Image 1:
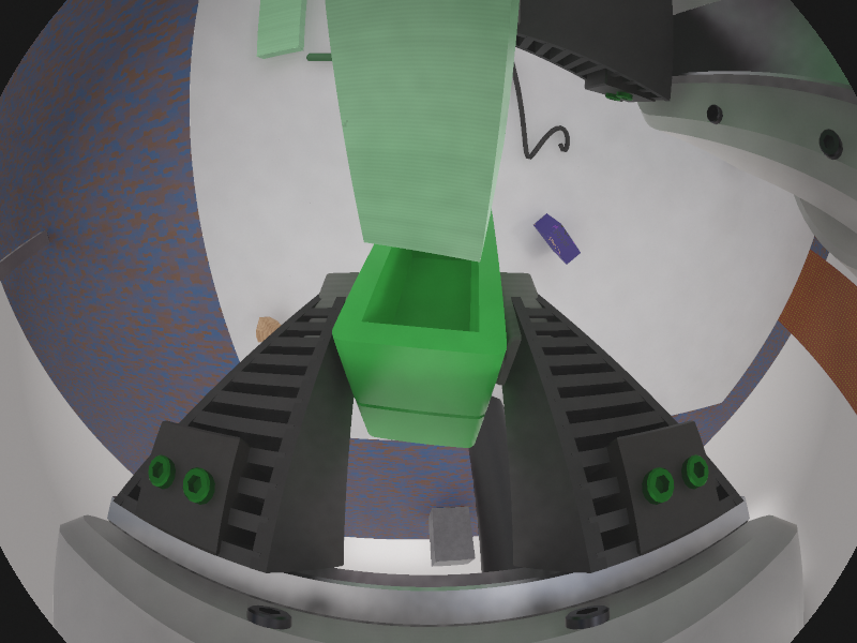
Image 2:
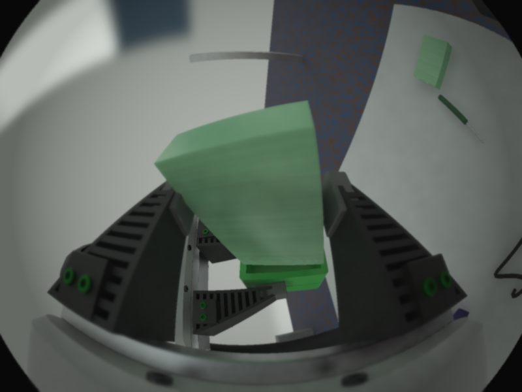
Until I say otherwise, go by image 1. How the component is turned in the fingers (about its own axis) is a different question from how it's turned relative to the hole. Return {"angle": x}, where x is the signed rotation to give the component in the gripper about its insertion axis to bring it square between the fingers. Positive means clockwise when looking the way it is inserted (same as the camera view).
{"angle": -8.1}
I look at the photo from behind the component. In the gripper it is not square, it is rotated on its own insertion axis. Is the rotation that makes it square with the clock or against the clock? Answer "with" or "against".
against
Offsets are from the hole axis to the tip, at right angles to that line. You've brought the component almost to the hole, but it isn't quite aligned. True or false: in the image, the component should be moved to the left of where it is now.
True
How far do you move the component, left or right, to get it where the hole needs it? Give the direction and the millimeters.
3.5 mm left
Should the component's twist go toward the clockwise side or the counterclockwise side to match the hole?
counterclockwise
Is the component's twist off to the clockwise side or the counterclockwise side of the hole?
clockwise
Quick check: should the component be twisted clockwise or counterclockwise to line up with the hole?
counterclockwise
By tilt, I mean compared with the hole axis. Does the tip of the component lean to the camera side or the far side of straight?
It leans to the far side, by 10.6°.
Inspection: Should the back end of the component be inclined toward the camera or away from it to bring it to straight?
The back end should be inclined 10.6° away from the camera.
